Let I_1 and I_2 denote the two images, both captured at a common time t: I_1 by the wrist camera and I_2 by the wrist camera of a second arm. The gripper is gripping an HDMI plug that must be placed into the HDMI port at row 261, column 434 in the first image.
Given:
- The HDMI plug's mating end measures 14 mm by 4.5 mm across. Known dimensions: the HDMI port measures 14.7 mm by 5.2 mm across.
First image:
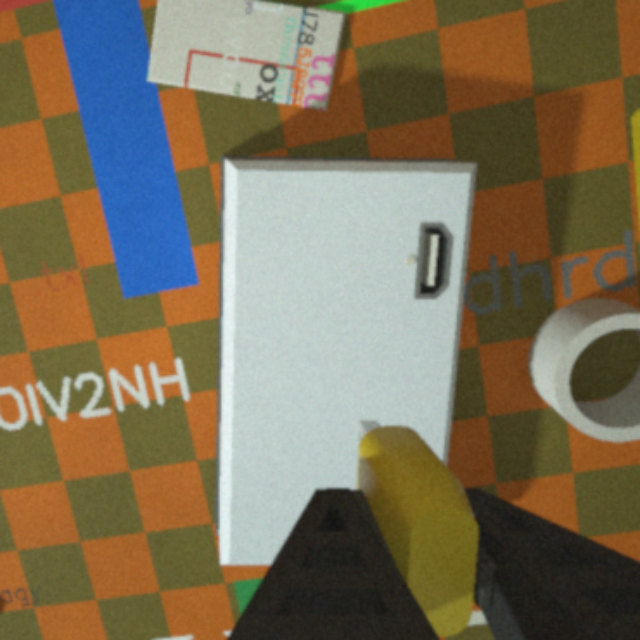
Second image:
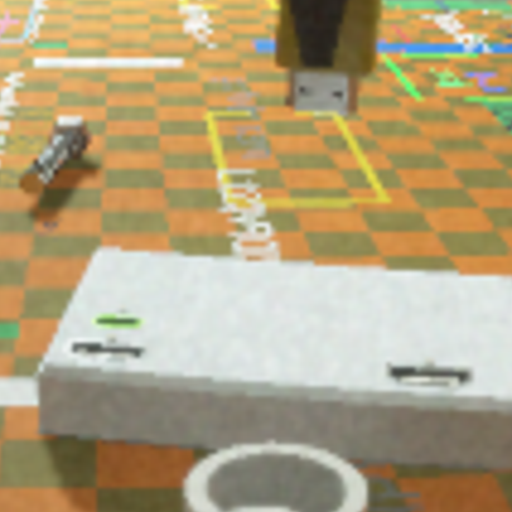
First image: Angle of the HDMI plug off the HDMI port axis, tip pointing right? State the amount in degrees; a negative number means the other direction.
-1
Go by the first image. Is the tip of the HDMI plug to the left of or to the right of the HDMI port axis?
Left
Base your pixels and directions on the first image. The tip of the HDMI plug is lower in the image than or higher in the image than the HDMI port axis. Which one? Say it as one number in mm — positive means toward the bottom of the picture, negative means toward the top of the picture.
24
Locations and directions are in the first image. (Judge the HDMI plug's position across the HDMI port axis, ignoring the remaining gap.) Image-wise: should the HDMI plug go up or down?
Up
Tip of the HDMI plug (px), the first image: x=370, y=460
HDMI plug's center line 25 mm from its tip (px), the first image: x=426, y=550
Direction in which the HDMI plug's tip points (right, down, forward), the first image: [-0.03, -0.19, 0.98]
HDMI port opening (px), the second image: x=429, y=376
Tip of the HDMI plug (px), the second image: x=321, y=109
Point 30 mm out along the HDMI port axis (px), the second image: x=442, y=238
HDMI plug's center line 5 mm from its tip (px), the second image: x=323, y=85
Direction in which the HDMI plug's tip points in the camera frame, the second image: [-0.10, 0.92, 0.39]
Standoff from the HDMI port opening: 45 mm
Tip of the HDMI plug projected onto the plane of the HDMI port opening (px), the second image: x=312, y=308
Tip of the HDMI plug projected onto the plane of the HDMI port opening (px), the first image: x=320, y=368
